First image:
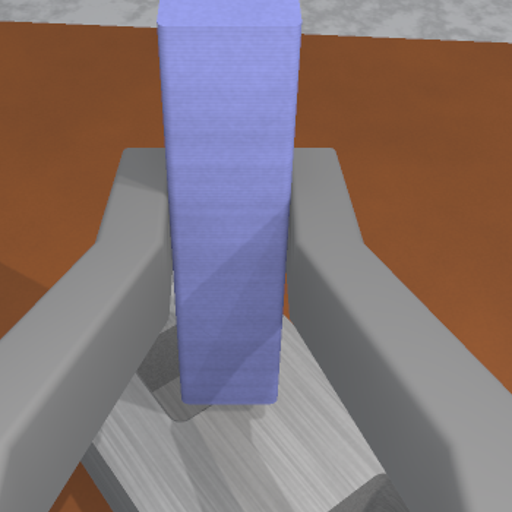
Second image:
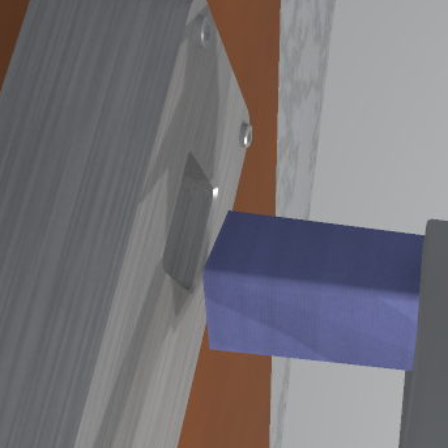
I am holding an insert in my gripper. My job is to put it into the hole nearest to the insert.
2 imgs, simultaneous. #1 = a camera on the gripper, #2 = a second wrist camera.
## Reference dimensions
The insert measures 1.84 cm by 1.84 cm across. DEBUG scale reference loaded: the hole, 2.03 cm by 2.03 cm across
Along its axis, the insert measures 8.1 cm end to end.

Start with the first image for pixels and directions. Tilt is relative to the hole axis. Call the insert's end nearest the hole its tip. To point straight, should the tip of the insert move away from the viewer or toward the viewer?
away
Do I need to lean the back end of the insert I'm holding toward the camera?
Yes.
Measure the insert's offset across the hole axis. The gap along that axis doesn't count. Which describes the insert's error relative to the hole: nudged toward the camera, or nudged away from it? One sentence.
It's nudged toward the camera.
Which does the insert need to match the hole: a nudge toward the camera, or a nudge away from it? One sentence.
It needs a nudge away from the camera.
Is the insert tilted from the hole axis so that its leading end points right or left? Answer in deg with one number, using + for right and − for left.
1
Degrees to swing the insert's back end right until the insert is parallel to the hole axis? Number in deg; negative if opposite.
1
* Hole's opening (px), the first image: (191, 362)
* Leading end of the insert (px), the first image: (229, 364)
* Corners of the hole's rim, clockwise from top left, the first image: (123, 352), (203, 307), (260, 371), (177, 423)
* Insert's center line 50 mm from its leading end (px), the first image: (229, 169)
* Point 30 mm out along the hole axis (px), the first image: (189, 267)
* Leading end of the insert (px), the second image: (219, 279)
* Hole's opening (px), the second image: (192, 224)
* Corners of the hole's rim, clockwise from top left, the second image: (191, 146), (218, 190), (193, 293), (161, 264)
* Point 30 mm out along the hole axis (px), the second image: (364, 253)
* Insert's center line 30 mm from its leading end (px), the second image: (389, 299)
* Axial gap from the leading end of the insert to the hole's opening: 5.7 mm
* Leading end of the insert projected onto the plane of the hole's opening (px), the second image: (187, 273)
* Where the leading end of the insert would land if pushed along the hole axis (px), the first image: (228, 380)
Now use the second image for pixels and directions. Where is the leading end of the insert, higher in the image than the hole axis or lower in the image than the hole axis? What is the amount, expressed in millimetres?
Lower, 8.7 mm
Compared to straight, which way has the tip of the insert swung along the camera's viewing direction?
Toward the camera
